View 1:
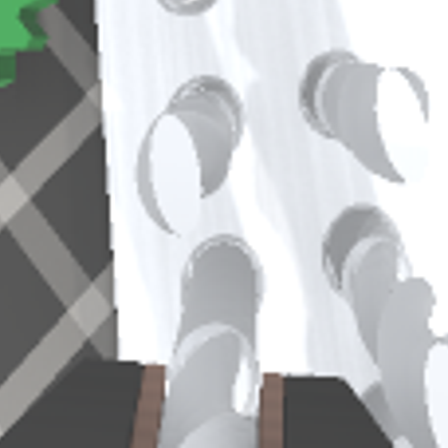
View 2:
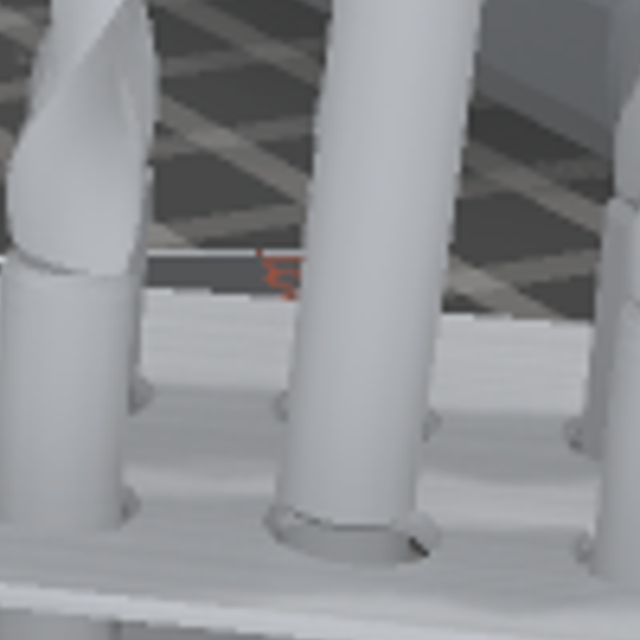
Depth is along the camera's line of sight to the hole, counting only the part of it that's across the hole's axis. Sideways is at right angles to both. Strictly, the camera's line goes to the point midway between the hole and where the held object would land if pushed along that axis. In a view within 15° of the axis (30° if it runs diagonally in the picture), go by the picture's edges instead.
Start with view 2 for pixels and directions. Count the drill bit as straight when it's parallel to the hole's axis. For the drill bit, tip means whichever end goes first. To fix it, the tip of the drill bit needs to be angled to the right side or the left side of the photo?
It needs to be angled to the right side.
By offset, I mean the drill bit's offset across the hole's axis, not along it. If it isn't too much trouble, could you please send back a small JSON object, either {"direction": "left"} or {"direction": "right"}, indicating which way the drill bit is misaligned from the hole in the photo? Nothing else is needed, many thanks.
{"direction": "left"}
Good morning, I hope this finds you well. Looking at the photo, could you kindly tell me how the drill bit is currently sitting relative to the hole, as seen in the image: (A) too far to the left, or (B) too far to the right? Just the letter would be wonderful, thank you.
A
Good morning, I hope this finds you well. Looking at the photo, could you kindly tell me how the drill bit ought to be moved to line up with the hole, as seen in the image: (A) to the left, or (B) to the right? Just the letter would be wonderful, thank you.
B
